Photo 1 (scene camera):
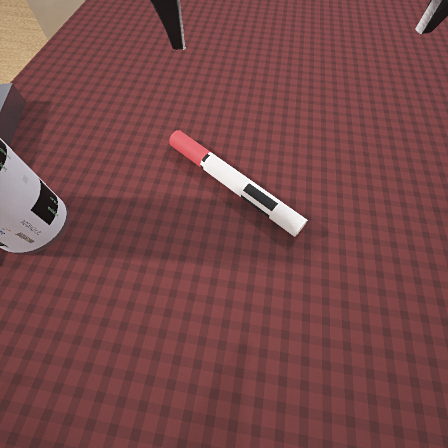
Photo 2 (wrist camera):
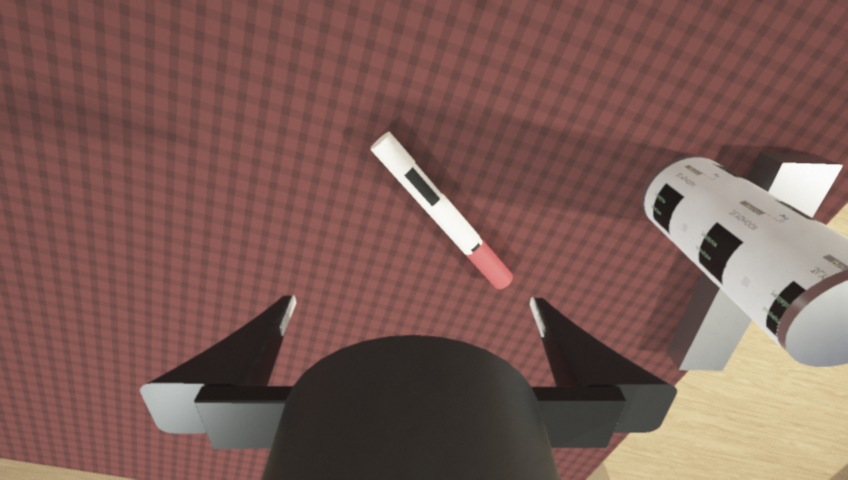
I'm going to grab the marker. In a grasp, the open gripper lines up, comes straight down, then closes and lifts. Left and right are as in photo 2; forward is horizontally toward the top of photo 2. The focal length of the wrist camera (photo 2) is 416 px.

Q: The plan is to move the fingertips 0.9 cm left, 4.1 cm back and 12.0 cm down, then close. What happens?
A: A finger hits the marker on the way in.

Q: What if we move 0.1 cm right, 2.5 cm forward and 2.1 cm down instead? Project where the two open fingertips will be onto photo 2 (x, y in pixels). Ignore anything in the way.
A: [300, 223] and [528, 226]

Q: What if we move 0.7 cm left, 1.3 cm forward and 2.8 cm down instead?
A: [291, 239] and [506, 241]
